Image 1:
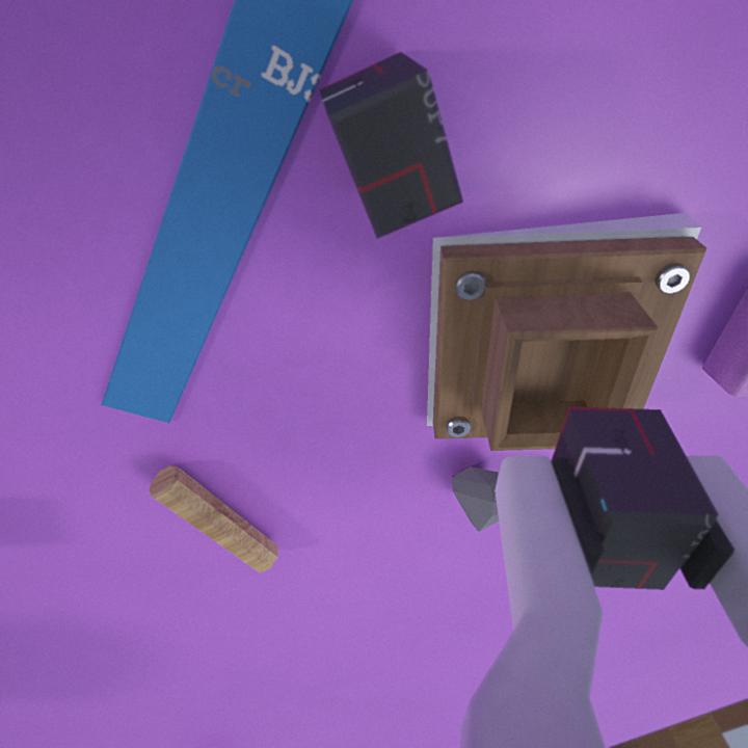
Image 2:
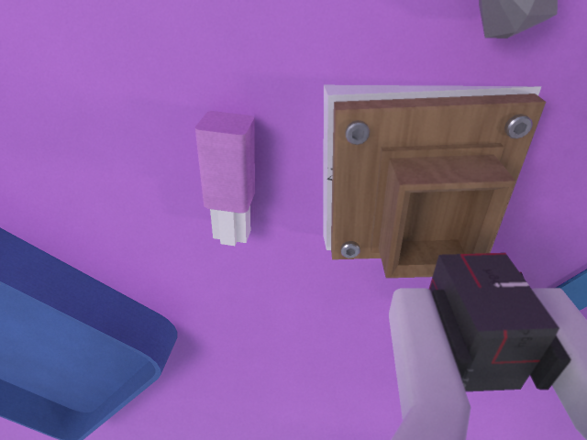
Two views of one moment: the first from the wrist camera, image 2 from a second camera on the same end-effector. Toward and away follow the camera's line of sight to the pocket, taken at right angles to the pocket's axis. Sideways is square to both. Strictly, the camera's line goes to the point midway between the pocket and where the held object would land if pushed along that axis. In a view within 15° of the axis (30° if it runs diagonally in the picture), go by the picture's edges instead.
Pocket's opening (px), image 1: [566, 396]
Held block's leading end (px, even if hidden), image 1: [596, 443]
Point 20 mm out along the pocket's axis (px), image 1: [602, 476]
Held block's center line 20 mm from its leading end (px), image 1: [637, 548]
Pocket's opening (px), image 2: [444, 235]
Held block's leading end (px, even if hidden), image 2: [459, 282]
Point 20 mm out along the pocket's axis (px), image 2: [472, 295]
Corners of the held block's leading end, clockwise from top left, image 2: [440, 254], [498, 253], [475, 306], [424, 307]
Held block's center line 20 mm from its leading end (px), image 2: [499, 359]
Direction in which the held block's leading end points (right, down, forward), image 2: [-0.05, -0.61, 0.79]
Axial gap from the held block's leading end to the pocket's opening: 14 mm
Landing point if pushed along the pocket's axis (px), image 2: [441, 240]
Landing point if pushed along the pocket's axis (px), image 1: [571, 389]
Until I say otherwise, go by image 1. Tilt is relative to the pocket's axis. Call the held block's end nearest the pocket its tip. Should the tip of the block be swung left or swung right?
It should be swung left.
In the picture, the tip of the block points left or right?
right
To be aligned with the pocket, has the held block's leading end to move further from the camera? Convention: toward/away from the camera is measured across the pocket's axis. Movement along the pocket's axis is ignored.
Yes
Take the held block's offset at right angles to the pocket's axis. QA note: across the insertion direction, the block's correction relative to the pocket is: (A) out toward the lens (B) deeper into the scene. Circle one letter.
B
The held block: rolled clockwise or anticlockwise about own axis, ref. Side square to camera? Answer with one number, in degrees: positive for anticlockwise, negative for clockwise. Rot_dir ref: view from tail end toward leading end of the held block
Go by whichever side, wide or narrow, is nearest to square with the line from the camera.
-28
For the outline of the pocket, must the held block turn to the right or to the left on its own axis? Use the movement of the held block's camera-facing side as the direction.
Left
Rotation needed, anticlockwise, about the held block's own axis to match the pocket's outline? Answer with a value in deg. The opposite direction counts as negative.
+2
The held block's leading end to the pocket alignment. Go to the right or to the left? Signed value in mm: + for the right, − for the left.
-1
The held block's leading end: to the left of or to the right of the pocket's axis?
Right
